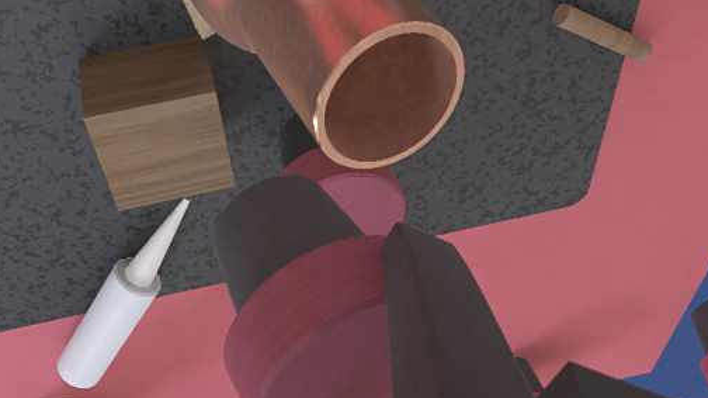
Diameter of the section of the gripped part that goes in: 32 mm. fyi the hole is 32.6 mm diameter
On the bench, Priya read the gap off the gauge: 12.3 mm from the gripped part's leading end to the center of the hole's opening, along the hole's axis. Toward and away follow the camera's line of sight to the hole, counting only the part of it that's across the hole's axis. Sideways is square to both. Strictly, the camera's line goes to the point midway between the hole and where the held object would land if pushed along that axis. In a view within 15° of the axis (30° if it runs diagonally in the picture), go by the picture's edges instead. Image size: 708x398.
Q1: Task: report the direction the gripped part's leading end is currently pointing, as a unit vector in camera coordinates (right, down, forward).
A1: [-0.42, -0.72, 0.56]
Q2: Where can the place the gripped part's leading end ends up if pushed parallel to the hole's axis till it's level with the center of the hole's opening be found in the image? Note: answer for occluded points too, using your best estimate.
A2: (251, 190)
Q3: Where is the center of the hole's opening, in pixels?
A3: (391, 101)
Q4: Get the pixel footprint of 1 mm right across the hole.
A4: 4.6
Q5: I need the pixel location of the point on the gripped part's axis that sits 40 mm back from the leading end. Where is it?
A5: (354, 362)
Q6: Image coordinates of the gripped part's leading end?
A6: (271, 226)
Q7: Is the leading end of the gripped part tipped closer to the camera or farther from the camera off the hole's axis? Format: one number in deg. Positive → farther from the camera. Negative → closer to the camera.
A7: -1
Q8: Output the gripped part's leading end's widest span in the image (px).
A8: 126 px
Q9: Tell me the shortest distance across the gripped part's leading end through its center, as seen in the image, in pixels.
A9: 84 px
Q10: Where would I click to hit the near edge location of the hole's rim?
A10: (364, 50)
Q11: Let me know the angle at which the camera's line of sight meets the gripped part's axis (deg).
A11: 48°
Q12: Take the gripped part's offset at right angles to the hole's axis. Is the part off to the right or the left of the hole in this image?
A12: The left
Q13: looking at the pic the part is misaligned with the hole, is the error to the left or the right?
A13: to the left
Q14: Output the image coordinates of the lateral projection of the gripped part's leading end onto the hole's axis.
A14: (417, 133)
